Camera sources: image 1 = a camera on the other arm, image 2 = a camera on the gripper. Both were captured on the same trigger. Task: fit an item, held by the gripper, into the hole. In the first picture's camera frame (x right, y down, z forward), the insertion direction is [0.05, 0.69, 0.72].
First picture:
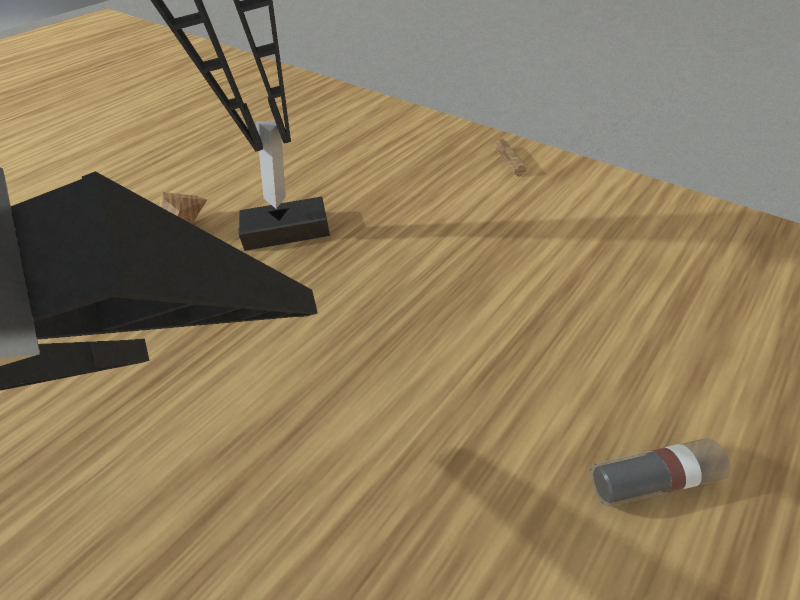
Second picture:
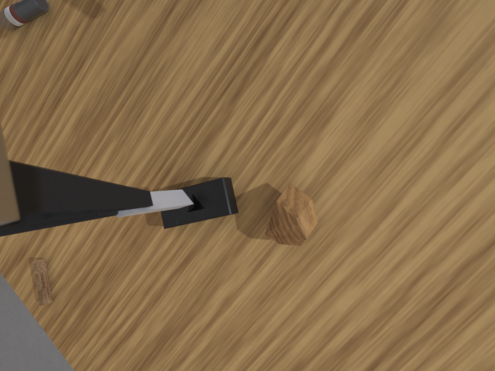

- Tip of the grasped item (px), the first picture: (275, 201)
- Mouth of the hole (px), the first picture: (278, 213)
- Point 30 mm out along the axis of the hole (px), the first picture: (266, 170)
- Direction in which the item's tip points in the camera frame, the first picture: [-0.11, 0.71, 0.70]
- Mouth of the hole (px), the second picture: (194, 204)
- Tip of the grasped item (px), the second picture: (184, 200)
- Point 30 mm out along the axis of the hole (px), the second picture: (169, 208)
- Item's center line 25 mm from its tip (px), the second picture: (156, 204)
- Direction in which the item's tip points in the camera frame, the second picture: [0.47, -0.03, 0.88]
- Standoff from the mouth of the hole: 11.2 mm
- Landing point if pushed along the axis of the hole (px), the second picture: (193, 199)
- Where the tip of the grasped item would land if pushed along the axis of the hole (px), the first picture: (279, 216)
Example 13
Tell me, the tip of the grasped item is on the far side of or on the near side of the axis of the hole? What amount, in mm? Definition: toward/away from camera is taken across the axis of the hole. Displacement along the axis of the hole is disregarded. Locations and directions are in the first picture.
Near side, 3.6 mm
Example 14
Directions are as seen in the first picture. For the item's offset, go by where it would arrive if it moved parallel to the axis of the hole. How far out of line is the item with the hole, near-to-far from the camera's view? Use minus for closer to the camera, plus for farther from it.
-3.6 mm
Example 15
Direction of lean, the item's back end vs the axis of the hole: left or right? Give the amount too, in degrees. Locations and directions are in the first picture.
Right, 9°
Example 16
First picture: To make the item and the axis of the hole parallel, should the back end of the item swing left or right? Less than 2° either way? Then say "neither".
Left
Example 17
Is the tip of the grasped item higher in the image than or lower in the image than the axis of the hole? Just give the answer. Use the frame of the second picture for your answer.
Higher
